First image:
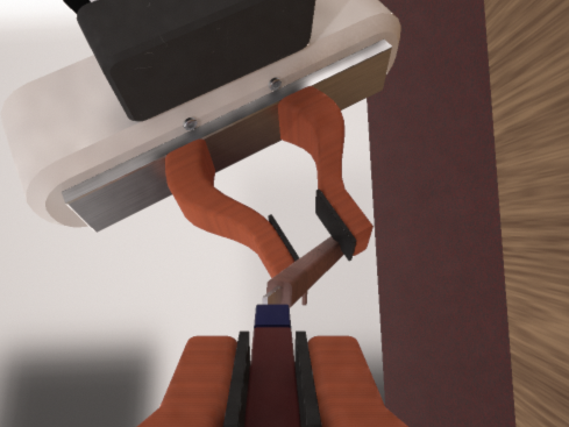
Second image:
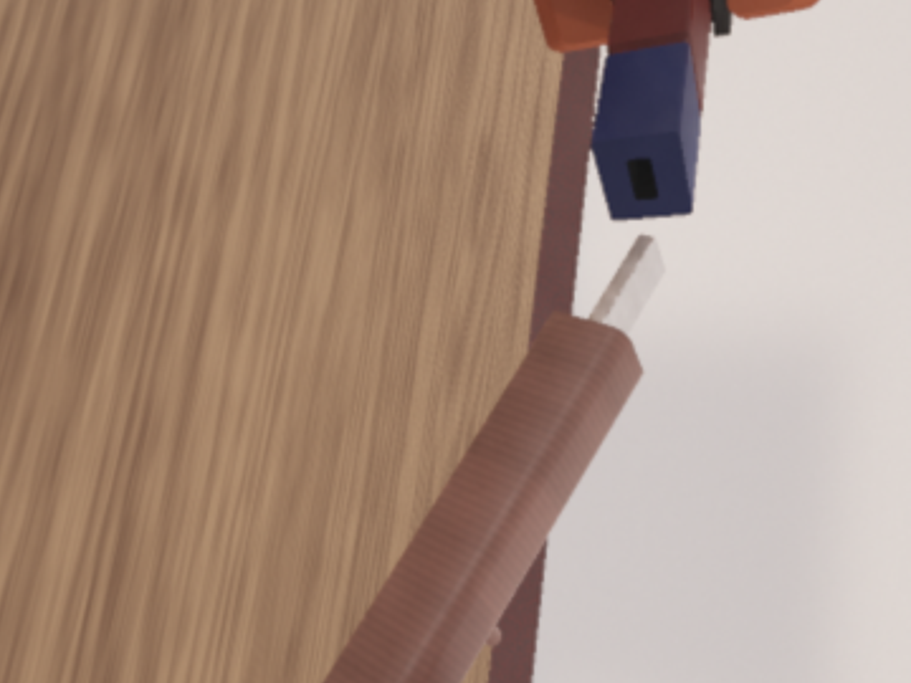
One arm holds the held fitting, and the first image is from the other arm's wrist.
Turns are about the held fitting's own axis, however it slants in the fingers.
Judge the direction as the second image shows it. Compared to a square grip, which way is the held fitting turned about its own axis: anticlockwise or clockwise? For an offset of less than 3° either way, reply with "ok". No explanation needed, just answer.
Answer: Anticlockwise

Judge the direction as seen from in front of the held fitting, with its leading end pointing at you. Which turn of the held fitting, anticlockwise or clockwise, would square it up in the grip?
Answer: Anticlockwise

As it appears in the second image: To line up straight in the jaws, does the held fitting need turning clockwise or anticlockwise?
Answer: Clockwise
